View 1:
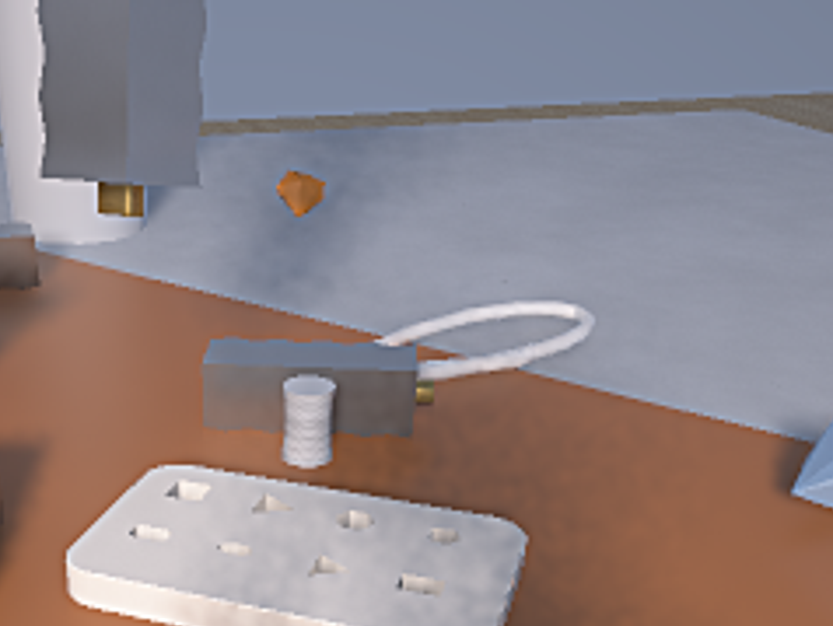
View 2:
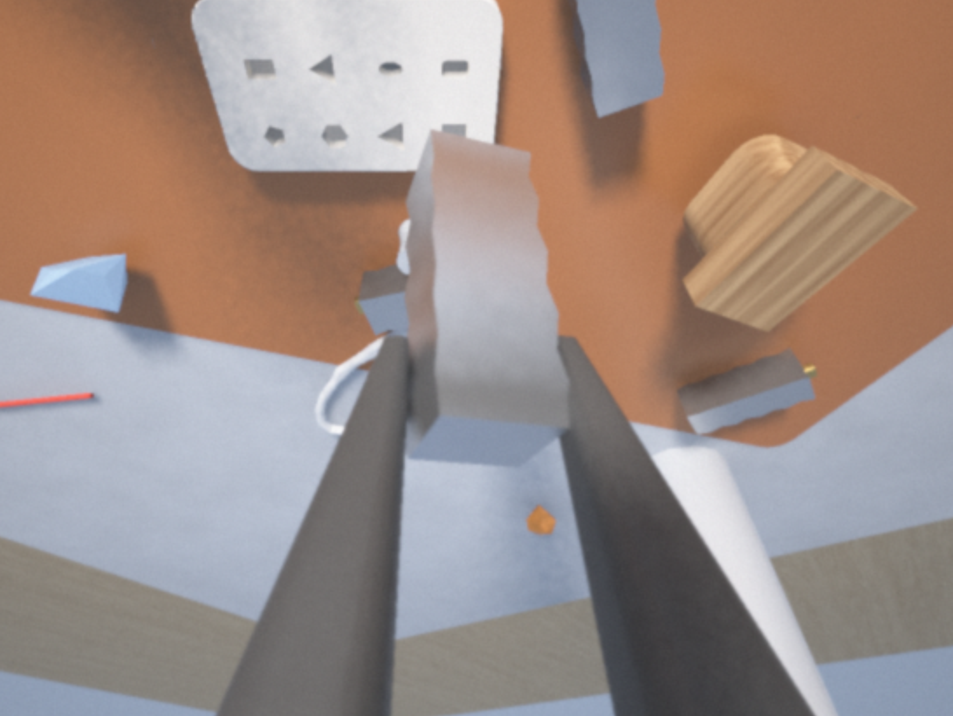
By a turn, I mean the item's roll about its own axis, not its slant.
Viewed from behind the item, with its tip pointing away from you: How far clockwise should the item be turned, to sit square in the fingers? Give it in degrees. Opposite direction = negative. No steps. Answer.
-16.6

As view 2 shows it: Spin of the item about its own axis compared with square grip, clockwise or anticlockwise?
clockwise

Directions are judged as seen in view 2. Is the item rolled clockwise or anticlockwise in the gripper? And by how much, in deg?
clockwise, 16.6 degrees

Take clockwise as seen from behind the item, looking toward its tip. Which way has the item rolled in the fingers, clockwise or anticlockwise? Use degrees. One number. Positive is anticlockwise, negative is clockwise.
-16.6
